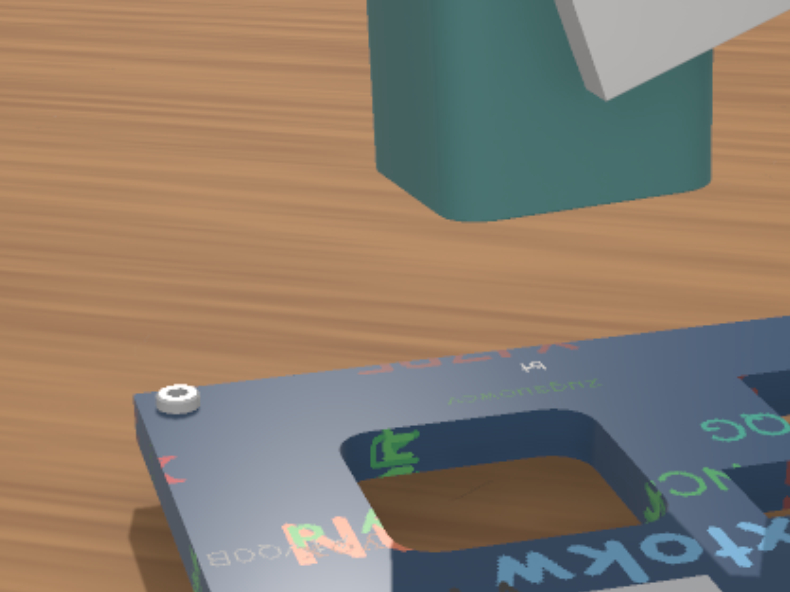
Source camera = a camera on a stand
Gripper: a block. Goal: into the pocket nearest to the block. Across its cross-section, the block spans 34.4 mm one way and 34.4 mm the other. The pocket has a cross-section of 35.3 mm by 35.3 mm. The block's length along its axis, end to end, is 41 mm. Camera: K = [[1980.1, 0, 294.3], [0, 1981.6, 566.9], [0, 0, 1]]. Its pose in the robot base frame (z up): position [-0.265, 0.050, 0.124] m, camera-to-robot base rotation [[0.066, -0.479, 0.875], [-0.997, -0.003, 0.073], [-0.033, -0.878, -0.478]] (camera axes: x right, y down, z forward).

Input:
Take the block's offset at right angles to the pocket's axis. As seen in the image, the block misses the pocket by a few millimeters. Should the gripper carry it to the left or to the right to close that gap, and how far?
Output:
To the left, 4.1 mm

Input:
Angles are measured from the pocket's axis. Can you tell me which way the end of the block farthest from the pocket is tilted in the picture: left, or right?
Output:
Left

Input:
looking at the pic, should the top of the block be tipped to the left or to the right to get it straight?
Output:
right

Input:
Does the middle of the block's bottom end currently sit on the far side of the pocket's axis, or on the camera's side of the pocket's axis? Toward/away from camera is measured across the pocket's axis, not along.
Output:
far side

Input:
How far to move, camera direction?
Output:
15.5 mm toward the camera.

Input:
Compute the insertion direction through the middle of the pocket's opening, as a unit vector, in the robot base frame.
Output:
[0.00, 0.00, -1.00]

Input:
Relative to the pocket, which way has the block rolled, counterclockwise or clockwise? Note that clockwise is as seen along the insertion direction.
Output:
counterclockwise

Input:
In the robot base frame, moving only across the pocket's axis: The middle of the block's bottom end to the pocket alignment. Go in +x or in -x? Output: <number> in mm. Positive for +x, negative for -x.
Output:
-15.4

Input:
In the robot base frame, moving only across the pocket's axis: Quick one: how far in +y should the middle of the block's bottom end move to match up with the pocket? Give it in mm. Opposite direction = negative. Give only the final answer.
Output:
4.7

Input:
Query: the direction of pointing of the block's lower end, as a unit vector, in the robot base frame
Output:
[-0.06, -0.05, -1.00]

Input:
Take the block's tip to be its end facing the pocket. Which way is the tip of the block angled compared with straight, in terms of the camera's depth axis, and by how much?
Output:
Toward the camera, 3°
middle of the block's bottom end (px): x=538, y=174
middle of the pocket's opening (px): x=498, y=475
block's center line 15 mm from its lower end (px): x=535, y=52
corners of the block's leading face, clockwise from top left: x=365, y=164, x=610, y=129, x=727, y=186, x=454, y=227
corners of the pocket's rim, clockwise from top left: x=329, y=436, x=582, y=404, x=684, y=518, x=401, y=557
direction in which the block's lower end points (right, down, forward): [0.07, 0.90, 0.42]
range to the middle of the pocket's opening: 25.2 cm

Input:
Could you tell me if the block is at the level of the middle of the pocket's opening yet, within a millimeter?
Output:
no
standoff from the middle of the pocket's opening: 34.1 mm
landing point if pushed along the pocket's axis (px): x=531, y=424
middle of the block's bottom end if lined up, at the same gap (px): x=503, y=215
